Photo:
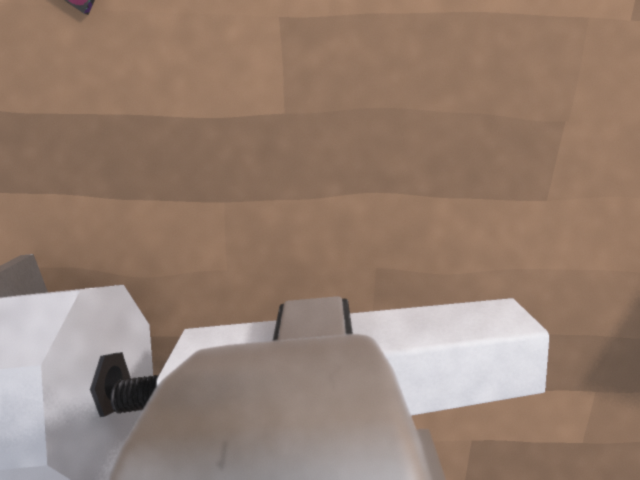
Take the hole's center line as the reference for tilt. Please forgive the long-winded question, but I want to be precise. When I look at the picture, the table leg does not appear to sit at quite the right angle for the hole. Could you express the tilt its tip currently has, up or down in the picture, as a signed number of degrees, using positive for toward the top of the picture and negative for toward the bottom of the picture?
-2°

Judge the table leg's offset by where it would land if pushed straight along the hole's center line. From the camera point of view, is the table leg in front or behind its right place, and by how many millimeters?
In front, 4 mm

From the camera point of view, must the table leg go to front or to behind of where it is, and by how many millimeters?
To behind, 4 mm

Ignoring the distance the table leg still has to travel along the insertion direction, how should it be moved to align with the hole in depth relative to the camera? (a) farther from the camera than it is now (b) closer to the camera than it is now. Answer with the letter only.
a

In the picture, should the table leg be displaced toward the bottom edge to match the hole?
No
